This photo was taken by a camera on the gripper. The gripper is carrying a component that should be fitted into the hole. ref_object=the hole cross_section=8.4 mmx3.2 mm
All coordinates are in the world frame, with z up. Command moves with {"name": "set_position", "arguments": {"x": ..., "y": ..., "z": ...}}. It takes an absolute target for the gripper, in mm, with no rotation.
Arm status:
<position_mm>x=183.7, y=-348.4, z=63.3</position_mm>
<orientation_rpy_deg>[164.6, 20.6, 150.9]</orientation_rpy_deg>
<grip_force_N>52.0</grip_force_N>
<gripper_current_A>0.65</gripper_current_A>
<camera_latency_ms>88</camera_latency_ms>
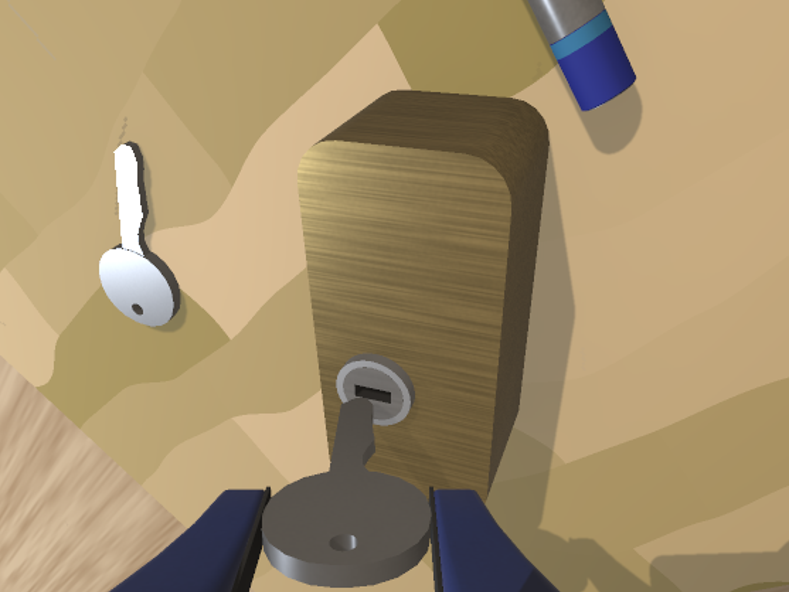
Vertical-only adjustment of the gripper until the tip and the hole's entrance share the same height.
{"name": "set_position", "arguments": {"x": 183.7, "y": -348.4, "z": 59.6}}
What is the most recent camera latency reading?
88 ms
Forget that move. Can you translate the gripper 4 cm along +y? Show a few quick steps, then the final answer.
Now at x=183.7, y=-348.4, z=63.3
Move by x=0.0, y=40.0, z=0.0
x: 183.7 + 0.0 = 183.7
y: -348.4 + 40.0 = -308.4
z: 63.3 + 0.0 = 63.3
So: {"name": "set_position", "arguments": {"x": 183.7, "y": -308.4, "z": 63.3}}
